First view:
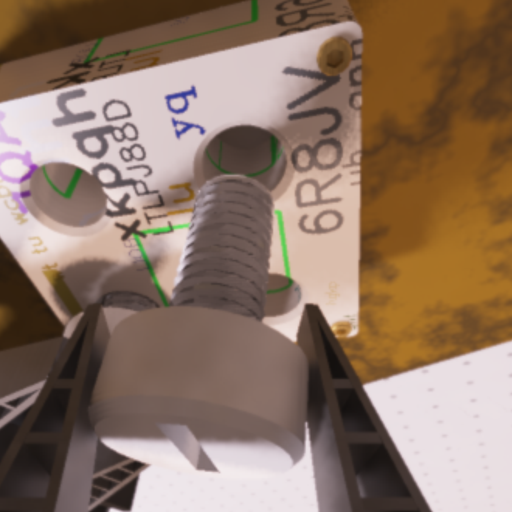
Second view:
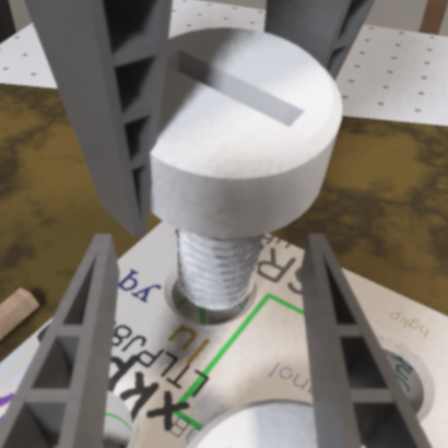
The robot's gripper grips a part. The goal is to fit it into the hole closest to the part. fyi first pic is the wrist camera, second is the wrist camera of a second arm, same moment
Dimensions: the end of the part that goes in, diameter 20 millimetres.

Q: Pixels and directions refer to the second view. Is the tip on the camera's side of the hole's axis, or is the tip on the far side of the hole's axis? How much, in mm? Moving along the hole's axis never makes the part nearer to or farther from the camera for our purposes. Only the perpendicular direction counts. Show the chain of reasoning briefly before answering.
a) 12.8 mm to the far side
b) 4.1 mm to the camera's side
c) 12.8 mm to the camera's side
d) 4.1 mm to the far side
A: The second view: tip at (216, 277), hole at (210, 288)
The first view: tip at (235, 204), hole at (243, 169)
Let g be the gap along the axis, d the offset away from the second view's camera, and s the offset to the right in the second view
s ≈ 1.5 mm
In the second view it looks 2.7 mm out along the axis: 0.65 g + 0.76 d - 0.01 s = 2.7
In the first view it looks 8.1 mm out along the axis: 0.52 g - 0.61 d + 0.6 s = 8.1
Solving: g = 9.0 mm, d = -4.1 mm
So: b
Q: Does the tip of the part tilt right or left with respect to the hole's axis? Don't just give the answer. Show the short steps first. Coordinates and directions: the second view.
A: Tip at (216, 277)
50 mm back along its center line: (227, 132)
If it were straight, that would be at (219, 104)
The difference has a component of 8.1 px right
At about 5.32 px/mm, that's 8.1 / 5.32 = 1.5 mm
Its tail end leans asin(1.5 / 50) = 2° that way, so its tip points left
So: Left
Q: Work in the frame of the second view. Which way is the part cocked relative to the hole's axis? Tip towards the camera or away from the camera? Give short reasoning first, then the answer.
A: If it were straight, the part would be seen about 42° from end-on
It's seen about 32° from end-on
Its tail end leans 42 - 32 = 10° towards the camera, so its tip points away from the camera
So: Away
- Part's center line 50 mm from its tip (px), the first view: (201, 394)
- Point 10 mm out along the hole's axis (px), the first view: (243, 192)
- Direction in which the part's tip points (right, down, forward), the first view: [0.16, -0.83, 0.54]
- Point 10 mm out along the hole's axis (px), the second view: (210, 263)
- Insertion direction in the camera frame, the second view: [0.00, 0.72, 0.69]
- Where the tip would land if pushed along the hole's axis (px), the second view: (215, 300)
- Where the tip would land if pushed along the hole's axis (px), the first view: (236, 183)
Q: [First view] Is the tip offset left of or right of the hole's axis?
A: Left
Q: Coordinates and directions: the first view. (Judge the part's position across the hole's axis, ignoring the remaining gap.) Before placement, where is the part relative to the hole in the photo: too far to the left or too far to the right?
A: It's too far to the left.
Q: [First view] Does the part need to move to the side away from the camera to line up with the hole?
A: No
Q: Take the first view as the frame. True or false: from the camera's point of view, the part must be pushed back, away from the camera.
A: False
